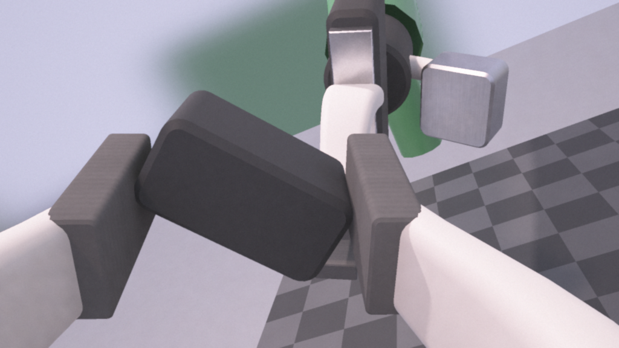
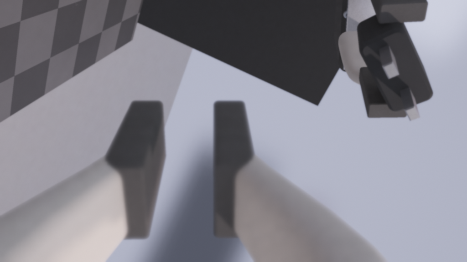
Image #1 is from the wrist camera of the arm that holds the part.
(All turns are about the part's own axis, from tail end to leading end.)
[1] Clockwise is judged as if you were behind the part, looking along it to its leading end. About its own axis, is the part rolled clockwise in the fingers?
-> Yes

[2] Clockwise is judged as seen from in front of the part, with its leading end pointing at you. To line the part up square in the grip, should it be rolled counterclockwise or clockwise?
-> Clockwise
